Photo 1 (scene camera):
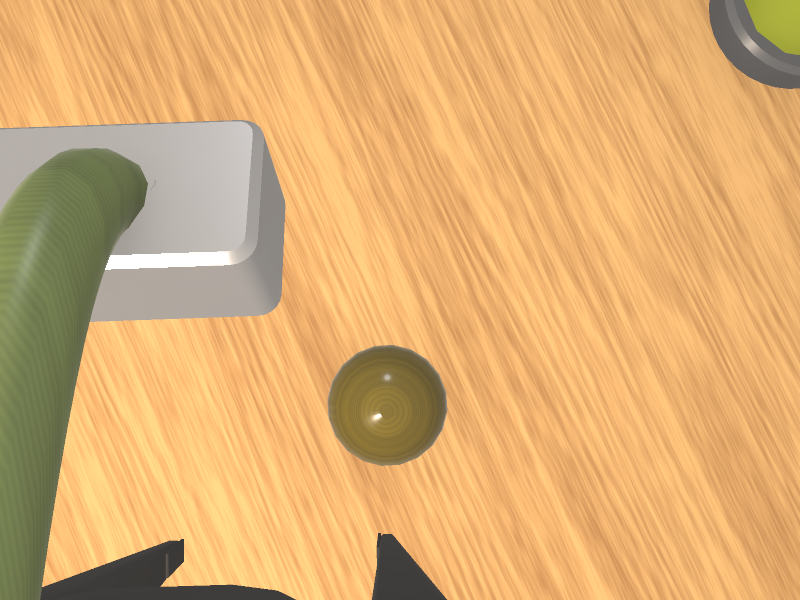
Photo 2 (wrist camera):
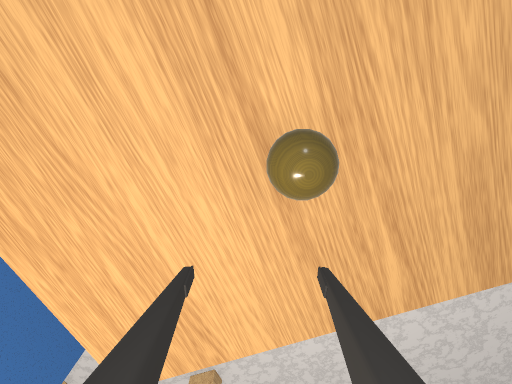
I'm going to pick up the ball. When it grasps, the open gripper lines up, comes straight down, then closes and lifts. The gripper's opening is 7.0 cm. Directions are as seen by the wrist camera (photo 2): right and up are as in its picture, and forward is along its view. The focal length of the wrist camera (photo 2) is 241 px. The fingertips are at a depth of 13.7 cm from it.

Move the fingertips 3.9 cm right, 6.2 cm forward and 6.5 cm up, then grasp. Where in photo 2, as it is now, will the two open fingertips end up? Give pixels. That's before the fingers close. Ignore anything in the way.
(260, 167) and (346, 168)

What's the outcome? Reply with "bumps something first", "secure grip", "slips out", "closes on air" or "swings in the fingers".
secure grip

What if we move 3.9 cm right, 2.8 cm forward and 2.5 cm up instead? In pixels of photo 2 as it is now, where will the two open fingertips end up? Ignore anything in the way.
(262, 220) and (364, 220)

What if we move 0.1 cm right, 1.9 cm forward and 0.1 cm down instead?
(203, 262) and (312, 263)

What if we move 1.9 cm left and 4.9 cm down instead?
(160, 357) and (283, 358)

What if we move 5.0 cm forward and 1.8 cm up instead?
(210, 227) and (301, 227)
